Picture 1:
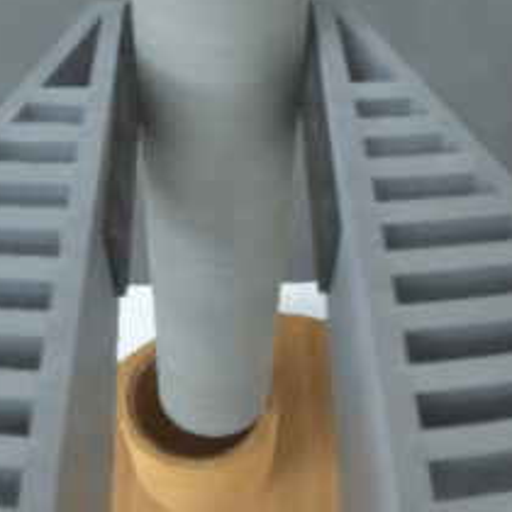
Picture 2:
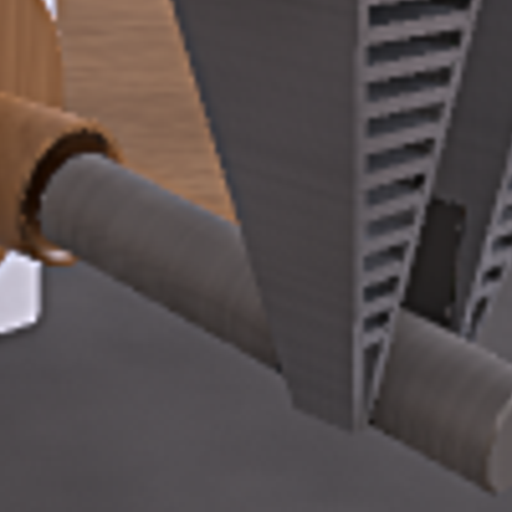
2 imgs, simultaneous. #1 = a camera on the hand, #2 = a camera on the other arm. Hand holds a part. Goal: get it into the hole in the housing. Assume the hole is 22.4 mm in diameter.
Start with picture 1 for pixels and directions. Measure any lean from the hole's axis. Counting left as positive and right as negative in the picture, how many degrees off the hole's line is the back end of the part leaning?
-2°
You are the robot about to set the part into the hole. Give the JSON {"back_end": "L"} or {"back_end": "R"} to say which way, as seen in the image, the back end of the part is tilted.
{"back_end": "R"}
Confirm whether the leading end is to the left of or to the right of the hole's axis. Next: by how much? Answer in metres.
Right, 0.003 m
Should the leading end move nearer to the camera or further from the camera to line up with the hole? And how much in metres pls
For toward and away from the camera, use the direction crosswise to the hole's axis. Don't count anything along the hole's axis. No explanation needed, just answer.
Further, 0.001 m
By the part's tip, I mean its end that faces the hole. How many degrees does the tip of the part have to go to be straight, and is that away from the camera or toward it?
6°, away from the camera
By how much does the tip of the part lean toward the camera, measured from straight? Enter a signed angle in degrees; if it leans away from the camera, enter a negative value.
6°
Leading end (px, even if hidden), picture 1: [214, 391]
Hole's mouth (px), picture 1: [198, 395]
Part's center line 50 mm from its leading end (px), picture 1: [217, 200]
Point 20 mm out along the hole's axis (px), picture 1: [194, 348]
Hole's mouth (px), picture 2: [73, 194]
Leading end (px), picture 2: [74, 198]
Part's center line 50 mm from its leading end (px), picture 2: [278, 308]
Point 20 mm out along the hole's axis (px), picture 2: [151, 222]
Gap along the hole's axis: 0.003 m
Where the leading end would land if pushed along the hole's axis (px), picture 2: [62, 194]
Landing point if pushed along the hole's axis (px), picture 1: [214, 398]
